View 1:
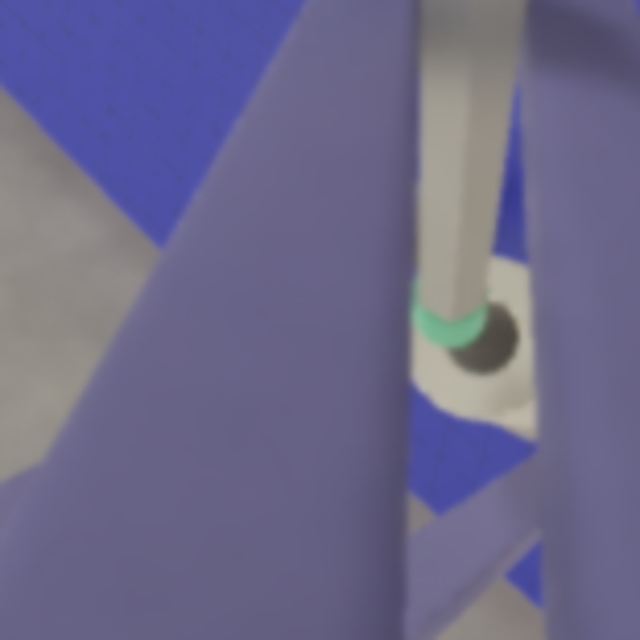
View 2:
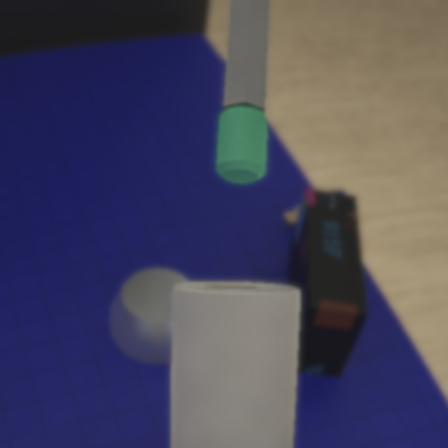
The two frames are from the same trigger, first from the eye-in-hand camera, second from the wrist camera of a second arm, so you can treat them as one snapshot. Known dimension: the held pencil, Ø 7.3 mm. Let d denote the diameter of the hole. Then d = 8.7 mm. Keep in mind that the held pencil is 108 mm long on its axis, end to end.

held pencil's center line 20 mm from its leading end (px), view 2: (246, 64)
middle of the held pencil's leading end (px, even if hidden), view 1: (449, 316)
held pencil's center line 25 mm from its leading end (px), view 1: (454, 244)
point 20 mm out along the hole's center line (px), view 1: (426, 318)
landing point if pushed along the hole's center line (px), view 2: (237, 285)
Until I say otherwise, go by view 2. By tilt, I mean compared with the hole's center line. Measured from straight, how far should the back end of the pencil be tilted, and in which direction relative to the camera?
20°, toward the camera
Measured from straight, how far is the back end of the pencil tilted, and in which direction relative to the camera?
20°, away from the camera
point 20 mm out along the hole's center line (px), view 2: (240, 150)
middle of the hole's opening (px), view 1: (482, 337)
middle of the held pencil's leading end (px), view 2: (240, 176)
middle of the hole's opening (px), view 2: (236, 286)
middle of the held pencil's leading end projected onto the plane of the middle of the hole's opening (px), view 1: (492, 331)
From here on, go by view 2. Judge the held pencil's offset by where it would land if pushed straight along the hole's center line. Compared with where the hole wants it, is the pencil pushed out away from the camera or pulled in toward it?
Pushed out
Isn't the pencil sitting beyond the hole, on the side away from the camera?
Yes
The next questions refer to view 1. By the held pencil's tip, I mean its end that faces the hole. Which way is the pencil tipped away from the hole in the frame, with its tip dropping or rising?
dropping
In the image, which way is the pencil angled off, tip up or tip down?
Tip down
